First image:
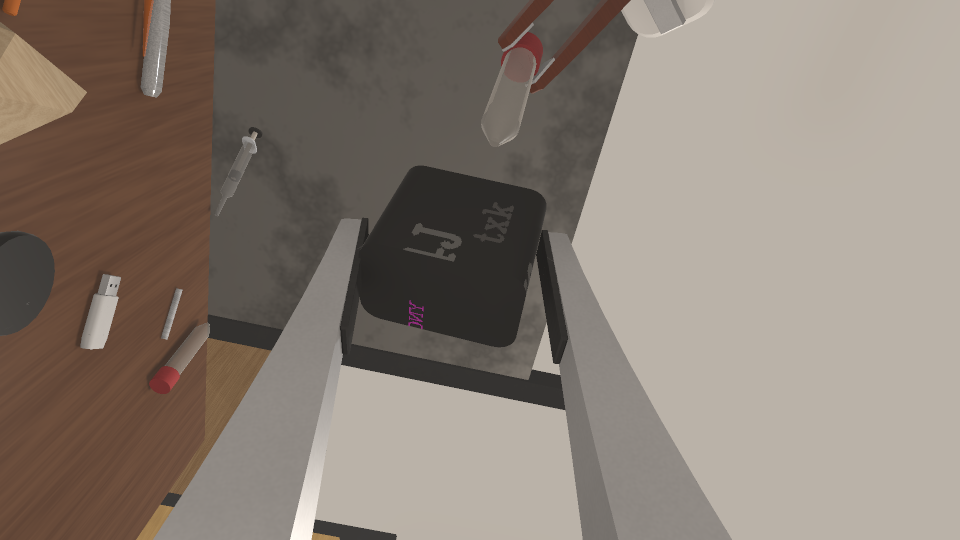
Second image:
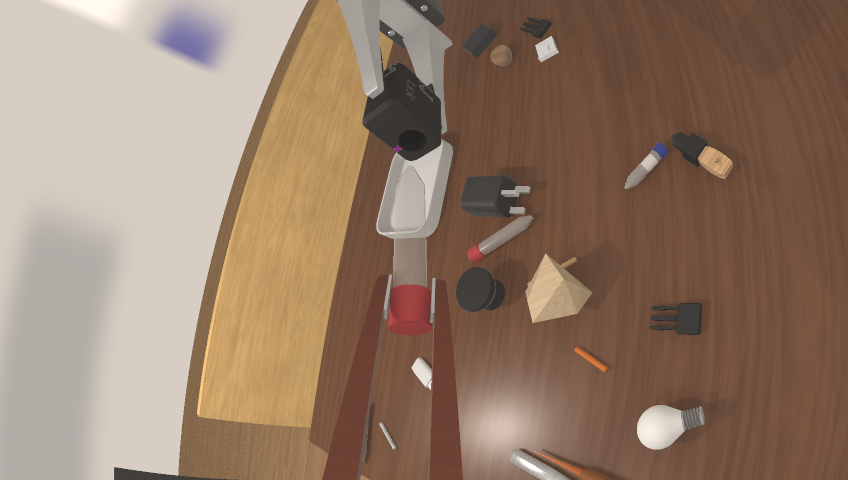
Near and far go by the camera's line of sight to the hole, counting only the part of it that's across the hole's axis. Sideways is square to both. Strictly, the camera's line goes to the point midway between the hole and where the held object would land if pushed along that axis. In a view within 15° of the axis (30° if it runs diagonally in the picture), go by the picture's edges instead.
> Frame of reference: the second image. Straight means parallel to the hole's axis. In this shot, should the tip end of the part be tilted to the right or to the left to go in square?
It should be tilted to the right.
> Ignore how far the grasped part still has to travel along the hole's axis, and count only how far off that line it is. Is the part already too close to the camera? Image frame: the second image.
Yes
